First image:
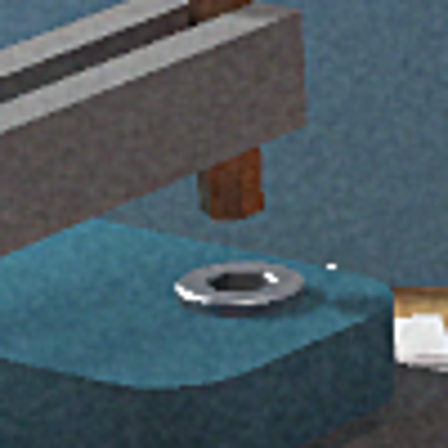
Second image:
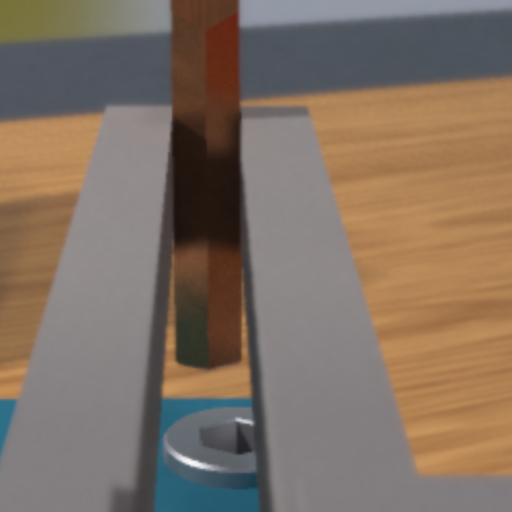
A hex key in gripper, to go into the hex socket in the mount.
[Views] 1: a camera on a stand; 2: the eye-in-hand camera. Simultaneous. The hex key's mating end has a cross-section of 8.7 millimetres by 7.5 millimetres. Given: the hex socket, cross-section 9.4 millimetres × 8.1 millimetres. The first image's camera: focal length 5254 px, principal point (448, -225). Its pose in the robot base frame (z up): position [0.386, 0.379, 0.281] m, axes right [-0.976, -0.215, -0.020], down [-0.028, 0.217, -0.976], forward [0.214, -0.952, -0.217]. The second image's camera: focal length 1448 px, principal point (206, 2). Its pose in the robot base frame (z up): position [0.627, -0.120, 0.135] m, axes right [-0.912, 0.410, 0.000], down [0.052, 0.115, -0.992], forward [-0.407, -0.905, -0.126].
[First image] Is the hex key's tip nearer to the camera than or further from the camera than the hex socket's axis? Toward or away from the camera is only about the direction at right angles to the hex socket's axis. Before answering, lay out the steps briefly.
The first image: tip at (231, 212), hex socket at (240, 281)
The second image: tip at (208, 358), hex socket at (237, 435)
Let g be the gap along the axis, d the offset away from the first image's camera, and s the offset to the right in the first image
s ≈ -0.9 mm
In the first image it looks 9.0 mm out along the axis: 0.95 g + 0.31 d = 9.0
In the second image it looks -3.4 mm across the axis (right is positive): -0.65 d + 0.76 s = -3.4
Solving: g = 8.1 mm, d = 4.2 mm
Answer: further
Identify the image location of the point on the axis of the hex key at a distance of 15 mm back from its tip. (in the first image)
(225, 104)
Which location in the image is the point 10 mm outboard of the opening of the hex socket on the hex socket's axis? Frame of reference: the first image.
(238, 208)
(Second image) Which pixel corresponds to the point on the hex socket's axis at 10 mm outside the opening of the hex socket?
(238, 350)
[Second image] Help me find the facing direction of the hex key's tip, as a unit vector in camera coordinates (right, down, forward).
[0.01, 0.99, 0.15]
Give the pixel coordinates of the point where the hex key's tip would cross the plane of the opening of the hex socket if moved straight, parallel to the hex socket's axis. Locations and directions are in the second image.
(208, 426)
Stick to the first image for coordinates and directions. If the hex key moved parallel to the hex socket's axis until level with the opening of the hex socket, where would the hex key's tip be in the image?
(233, 271)
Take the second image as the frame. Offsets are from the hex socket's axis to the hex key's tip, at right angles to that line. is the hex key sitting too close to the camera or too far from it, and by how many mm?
too far from the camera, 2.6 mm
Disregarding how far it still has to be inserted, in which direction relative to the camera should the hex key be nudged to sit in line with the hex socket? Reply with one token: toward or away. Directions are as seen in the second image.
toward
